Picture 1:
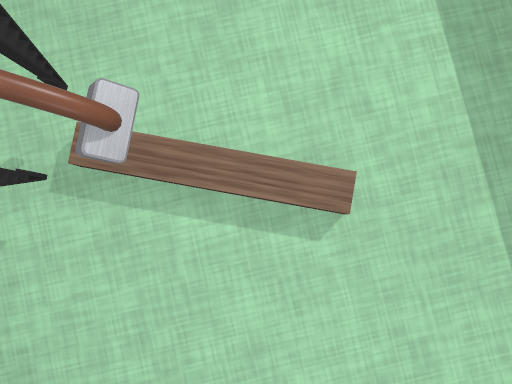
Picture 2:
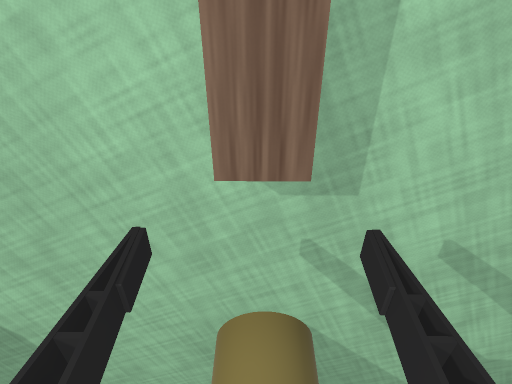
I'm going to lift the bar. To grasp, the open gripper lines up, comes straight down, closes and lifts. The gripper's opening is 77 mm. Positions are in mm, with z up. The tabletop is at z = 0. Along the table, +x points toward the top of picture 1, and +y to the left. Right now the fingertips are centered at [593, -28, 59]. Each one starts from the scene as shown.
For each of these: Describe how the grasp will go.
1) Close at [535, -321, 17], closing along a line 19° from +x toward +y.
A finger catches its edge, and pushes it aside.
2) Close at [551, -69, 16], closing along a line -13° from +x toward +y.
A finger hits the bar on the way in.
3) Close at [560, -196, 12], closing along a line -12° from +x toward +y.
It's held firmly, and lifts cleanly.
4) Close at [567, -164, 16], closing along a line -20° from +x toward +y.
It's held firmly, and lifts cleanly.
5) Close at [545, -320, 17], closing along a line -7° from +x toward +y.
The fingers miss it, and close on air.
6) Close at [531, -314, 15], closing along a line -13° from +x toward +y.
The fingers miss it, and close on air.
